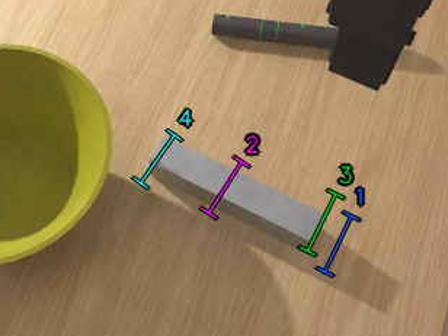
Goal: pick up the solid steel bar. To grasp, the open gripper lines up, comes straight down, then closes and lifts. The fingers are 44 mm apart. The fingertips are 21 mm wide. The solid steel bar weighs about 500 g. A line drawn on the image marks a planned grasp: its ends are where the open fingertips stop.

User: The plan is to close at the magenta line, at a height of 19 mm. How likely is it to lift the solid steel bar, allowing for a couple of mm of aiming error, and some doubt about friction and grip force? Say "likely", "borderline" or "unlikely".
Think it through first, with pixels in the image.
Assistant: Open fingertips: [208, 213] and [241, 161]
Way in: clear.
The fingers overlap it by 5 mm from their tips.
Width at the pads: 22 mm
Once gripped, the pads press on it head-on.
Weight: about 500 g
Center of mass: [235, 194], 7 mm horizontally from the middle of where it's gripped
The pads can hold that.
Answer: likely
